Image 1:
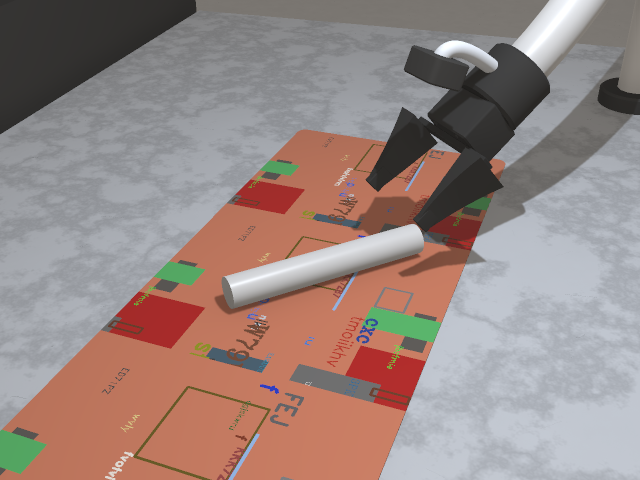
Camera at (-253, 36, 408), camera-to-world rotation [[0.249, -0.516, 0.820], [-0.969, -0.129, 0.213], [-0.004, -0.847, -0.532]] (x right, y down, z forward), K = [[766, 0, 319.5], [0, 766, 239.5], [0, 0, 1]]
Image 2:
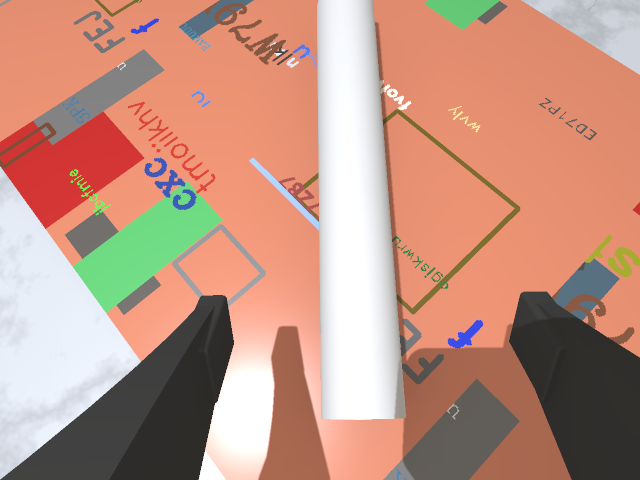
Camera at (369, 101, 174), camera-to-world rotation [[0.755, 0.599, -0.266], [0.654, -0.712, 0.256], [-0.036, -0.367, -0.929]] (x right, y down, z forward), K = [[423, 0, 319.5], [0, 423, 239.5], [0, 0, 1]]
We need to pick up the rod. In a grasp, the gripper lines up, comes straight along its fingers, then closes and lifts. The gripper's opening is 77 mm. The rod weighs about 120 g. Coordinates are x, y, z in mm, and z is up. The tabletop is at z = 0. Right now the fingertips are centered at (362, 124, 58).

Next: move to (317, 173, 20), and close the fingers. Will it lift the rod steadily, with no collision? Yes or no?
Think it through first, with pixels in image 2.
Open fingertips: (259, 179) and (445, 175)
Their height above the table: 20 mm
Way in: clear.
The fingers overlap it by 23 mm from their tips.
Width at the pads: 28 mm
Once gripped, the pads press on it head-on.
Weight: about 120 g
Center of mass: (352, 173)
The pads can hold that.
Answer: Yes

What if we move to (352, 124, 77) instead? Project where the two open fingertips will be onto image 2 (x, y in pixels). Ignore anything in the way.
(184, 278) and (509, 274)

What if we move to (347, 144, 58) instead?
(241, 236) and (503, 232)

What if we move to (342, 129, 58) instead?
(193, 265) and (461, 262)
